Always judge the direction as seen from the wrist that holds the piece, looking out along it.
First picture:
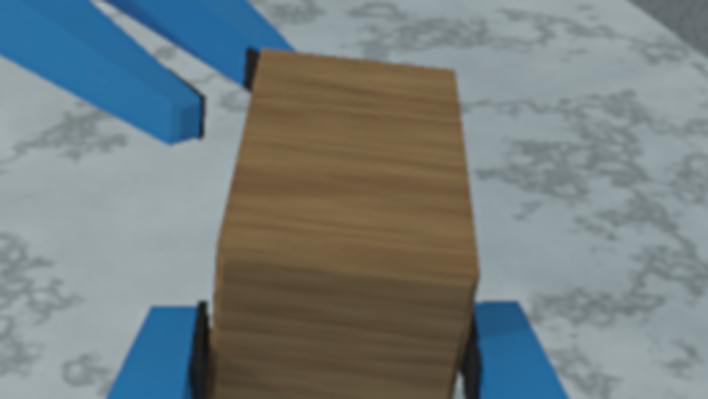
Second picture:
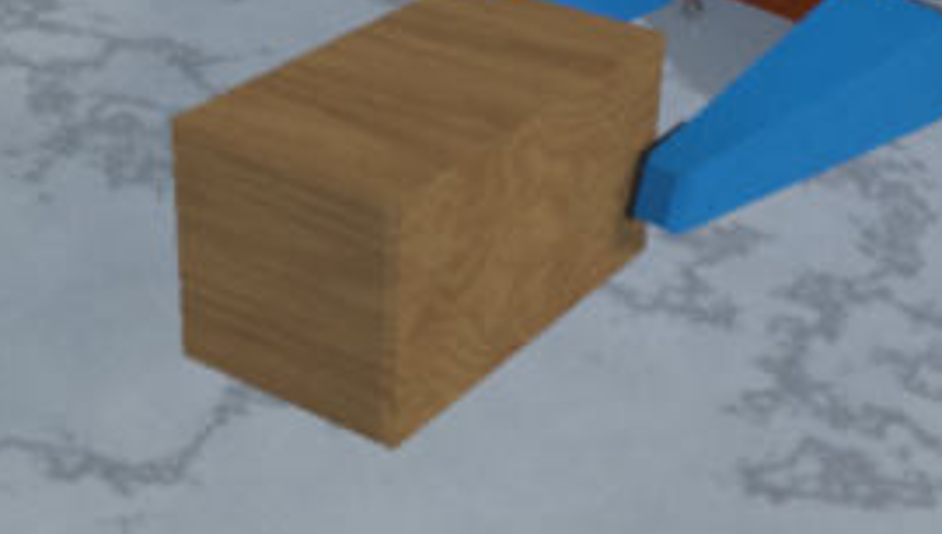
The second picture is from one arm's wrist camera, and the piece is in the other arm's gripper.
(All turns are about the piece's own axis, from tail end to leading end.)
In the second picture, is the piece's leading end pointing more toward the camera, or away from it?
Toward
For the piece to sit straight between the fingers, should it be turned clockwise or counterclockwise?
Counterclockwise
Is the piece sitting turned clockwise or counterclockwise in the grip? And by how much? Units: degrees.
Clockwise, 7 deg
